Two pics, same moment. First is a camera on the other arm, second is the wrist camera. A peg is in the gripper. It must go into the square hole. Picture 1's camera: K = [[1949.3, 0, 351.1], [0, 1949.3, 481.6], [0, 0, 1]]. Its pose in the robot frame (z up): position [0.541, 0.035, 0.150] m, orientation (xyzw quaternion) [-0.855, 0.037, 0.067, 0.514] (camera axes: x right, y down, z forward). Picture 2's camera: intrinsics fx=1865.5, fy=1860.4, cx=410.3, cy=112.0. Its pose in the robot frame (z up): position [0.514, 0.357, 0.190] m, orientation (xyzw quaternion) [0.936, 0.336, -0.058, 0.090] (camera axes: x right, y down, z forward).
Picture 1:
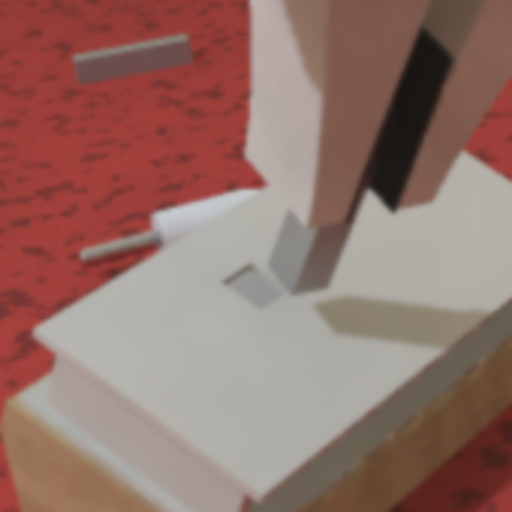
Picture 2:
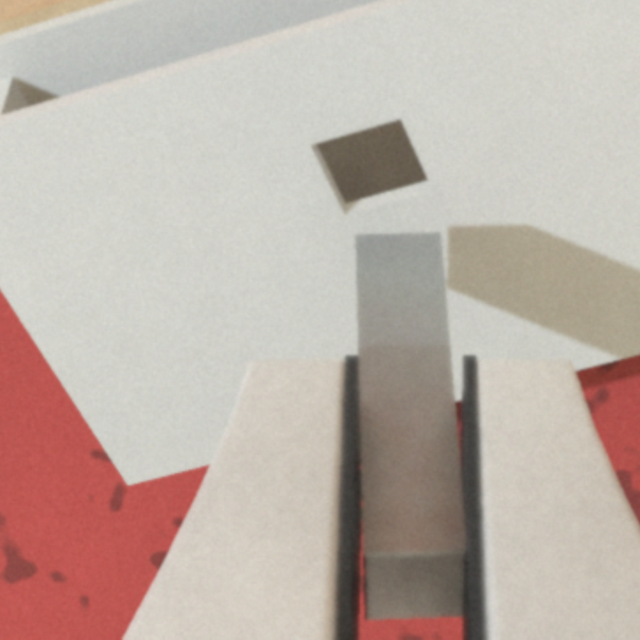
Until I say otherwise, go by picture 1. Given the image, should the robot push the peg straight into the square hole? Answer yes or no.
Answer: No. Tilt the peg's back end 2 deg to the left, pivoting on its tip. Twist it 20 deg anticlockwise, as seen from its back end. Move the peg 5.6 mm to the left and 2.5 mm further from the camera. Then slide it straight in.
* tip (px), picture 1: [296, 278]
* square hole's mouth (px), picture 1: [256, 285]
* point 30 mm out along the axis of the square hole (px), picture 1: [306, 132]
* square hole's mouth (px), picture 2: [372, 167]
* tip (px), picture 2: [398, 264]
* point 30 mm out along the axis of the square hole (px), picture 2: [364, 423]
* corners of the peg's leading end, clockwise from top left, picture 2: [355, 232], [440, 230], [440, 294], [356, 296]
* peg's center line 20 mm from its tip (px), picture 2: [407, 438]
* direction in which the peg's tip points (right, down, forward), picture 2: [-0.04, -0.59, 0.80]
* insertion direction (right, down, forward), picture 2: [0.00, -0.59, 0.81]
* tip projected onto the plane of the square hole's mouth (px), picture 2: [398, 220]
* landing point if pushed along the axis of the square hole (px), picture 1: [287, 306]
